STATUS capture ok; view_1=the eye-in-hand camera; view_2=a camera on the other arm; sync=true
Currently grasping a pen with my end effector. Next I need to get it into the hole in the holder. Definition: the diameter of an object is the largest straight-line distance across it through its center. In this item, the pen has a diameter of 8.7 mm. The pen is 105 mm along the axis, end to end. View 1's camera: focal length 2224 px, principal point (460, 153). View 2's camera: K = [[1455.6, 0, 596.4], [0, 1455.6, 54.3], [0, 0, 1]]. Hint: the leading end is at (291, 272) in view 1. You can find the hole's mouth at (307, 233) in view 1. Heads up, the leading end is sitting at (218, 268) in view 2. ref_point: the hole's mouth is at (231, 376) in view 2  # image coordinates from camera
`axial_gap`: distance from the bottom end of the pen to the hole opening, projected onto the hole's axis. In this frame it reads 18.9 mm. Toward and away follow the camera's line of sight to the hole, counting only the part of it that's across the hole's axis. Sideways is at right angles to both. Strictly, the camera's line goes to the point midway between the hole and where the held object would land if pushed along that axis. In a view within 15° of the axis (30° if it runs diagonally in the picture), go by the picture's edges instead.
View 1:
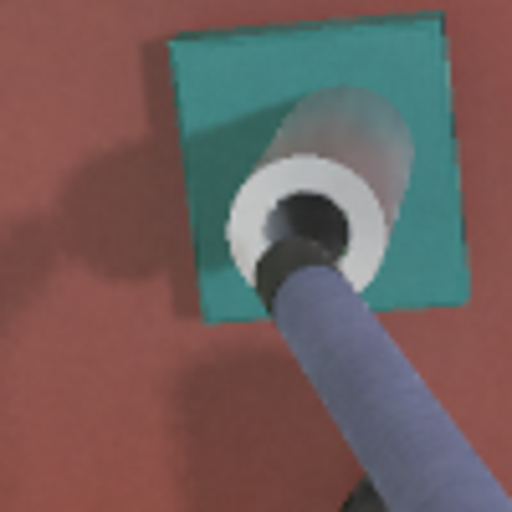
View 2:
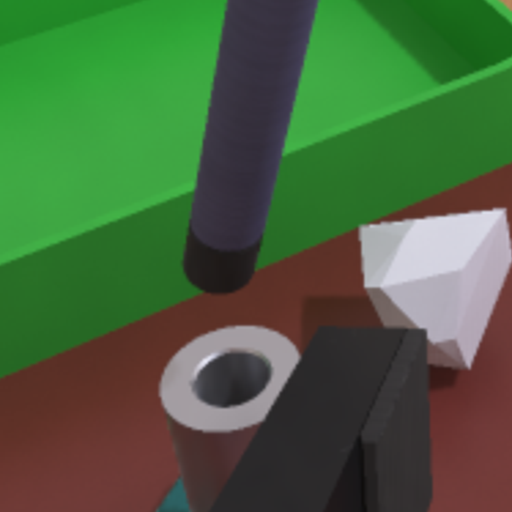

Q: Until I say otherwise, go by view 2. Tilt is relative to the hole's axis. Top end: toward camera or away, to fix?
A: away

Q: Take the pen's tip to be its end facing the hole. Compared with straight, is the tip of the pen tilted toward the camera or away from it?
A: The tip is tilted 17° away from the camera.

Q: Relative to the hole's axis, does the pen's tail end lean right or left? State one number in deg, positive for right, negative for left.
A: 12

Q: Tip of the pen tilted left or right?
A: Left

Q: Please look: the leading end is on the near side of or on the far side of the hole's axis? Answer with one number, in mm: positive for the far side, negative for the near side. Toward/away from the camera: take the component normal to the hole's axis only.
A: 0
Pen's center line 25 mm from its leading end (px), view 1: (350, 359)
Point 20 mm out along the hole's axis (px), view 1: (283, 283)
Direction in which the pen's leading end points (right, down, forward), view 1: [-0.29, -0.28, 0.91]
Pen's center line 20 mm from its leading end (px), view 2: (237, 172)
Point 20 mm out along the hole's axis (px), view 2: (207, 264)
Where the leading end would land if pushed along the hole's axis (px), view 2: (240, 373)
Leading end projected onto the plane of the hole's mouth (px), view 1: (313, 226)

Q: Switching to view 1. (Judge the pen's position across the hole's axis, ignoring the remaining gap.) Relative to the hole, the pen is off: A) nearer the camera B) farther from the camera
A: A
